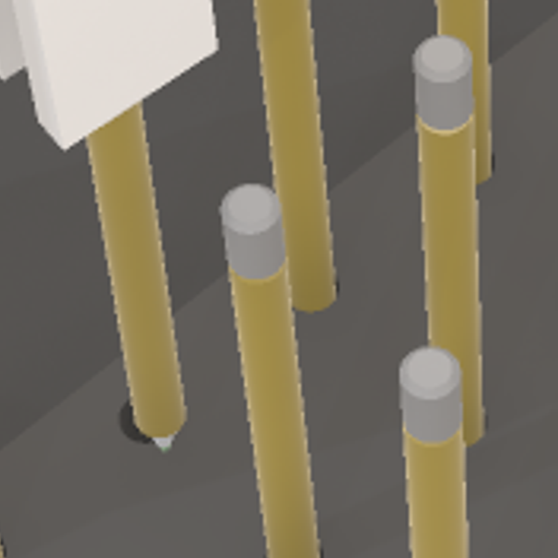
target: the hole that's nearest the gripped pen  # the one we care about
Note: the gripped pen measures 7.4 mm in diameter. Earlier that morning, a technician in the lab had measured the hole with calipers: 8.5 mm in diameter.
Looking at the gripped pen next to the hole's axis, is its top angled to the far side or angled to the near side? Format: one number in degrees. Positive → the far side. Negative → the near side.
-3
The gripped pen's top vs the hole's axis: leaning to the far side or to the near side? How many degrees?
Near side, 3°
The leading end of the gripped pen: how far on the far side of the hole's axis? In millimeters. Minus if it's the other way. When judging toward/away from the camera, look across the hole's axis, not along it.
-5.9
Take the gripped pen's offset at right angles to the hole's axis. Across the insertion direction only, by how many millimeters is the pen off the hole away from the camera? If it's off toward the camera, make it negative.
-5.9 mm
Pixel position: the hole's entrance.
[147, 418]
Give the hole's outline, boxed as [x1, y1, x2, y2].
[118, 393, 176, 443]
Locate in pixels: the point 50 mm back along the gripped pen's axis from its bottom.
[140, 289]
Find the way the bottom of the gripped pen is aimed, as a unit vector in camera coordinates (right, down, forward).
[-0.04, 0.49, 0.87]
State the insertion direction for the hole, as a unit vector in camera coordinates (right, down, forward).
[-0.01, 0.53, 0.85]
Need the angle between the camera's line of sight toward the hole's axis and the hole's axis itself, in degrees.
30°
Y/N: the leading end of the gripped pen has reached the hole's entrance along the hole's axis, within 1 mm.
Yes
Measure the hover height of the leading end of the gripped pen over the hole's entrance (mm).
0.1 mm
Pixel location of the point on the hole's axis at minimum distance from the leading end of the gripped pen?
[147, 417]
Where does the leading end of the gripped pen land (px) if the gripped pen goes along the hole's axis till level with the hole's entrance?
[165, 449]
